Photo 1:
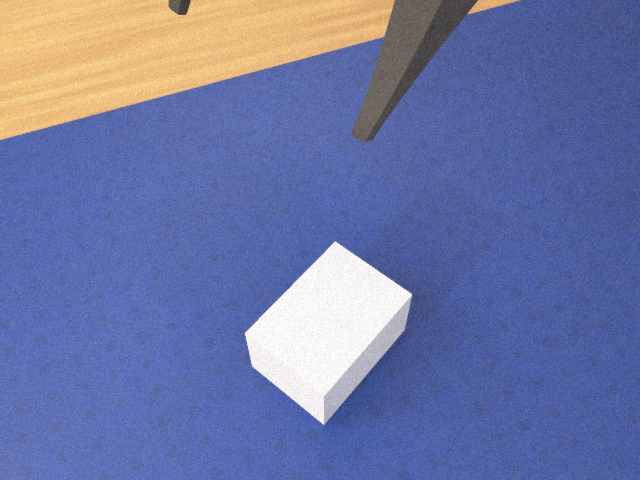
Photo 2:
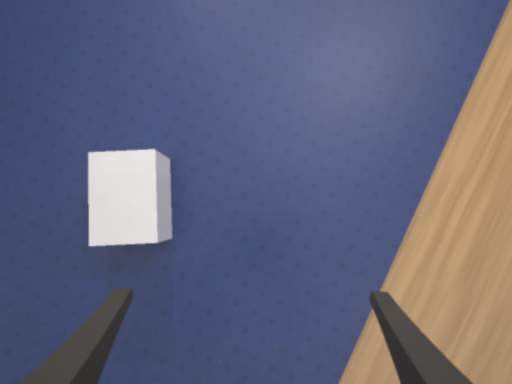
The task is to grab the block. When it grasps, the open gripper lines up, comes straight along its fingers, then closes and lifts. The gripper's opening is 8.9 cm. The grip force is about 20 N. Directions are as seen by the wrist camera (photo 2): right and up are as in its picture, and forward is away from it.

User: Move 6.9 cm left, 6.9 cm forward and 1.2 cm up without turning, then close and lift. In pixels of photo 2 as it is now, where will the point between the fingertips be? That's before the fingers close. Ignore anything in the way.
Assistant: [138, 235]

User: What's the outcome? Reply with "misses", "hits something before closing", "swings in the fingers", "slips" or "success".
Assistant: success

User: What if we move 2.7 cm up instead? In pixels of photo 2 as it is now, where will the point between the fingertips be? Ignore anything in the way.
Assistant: [251, 221]

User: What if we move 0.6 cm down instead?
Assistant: [251, 309]
